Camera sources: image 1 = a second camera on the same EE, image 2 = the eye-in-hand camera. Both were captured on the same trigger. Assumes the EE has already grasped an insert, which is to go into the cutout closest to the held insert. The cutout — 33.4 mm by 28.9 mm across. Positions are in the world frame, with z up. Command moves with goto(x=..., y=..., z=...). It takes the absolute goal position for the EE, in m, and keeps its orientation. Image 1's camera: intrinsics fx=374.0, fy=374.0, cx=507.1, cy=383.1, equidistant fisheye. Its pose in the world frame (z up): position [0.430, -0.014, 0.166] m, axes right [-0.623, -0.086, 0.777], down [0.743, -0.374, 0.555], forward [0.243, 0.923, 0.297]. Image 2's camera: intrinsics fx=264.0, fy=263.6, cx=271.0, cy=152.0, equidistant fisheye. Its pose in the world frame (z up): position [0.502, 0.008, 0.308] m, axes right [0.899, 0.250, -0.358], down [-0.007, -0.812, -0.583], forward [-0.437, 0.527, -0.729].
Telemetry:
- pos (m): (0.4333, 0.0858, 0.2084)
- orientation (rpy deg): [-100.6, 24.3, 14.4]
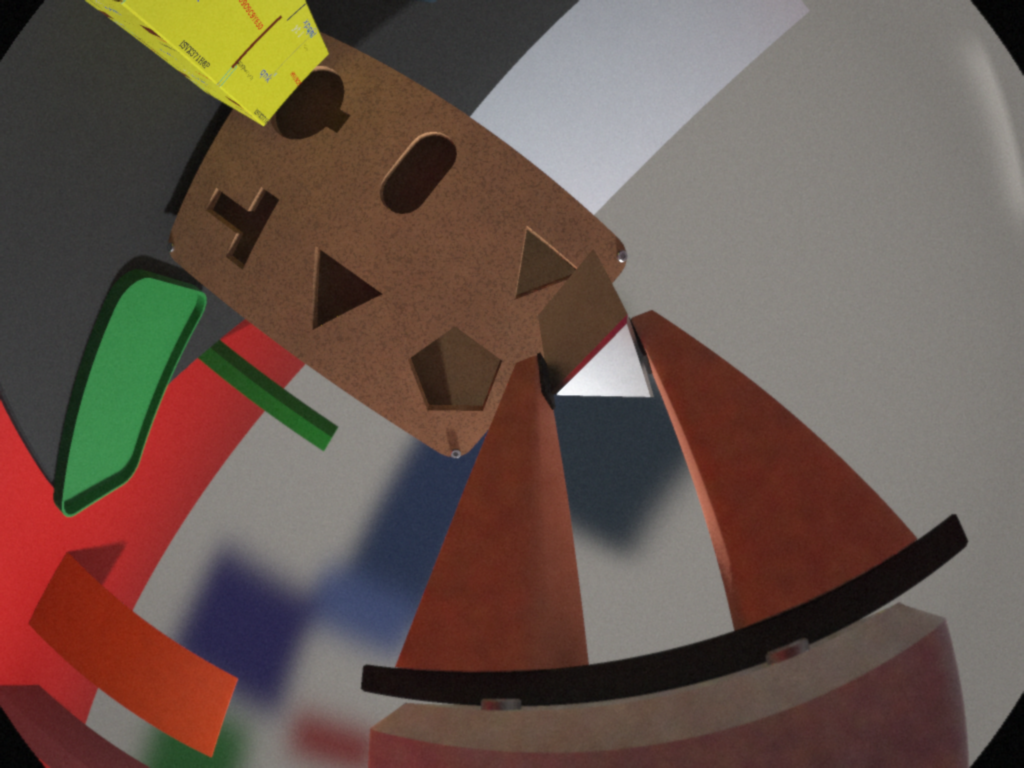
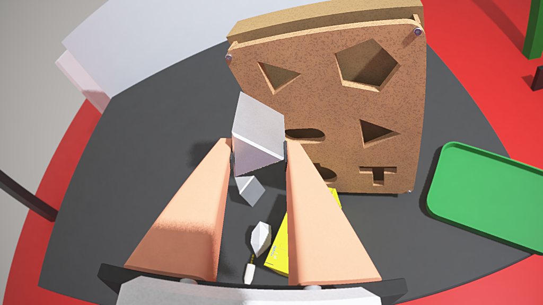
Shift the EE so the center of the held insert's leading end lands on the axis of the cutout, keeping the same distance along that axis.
goto(x=0.4328, y=0.0858, z=0.1991)

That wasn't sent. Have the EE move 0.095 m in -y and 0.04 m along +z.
goto(x=0.4333, y=-0.0092, z=0.2484)
